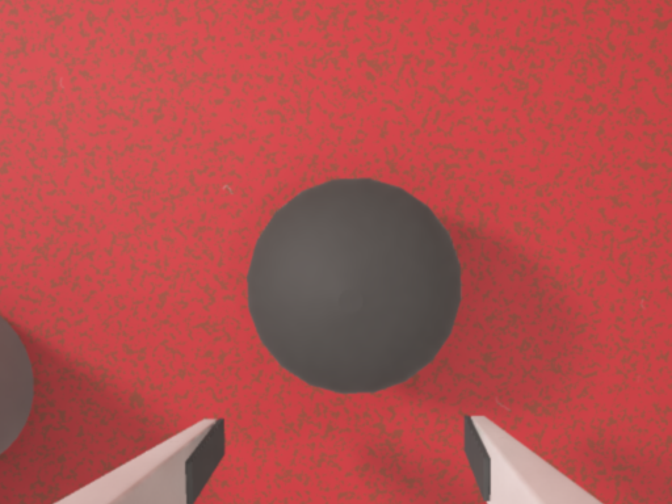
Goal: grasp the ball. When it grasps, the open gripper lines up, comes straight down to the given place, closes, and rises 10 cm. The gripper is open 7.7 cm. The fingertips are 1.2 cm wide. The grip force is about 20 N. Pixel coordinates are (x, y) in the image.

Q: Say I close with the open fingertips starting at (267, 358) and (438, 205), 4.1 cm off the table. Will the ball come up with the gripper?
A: Yes
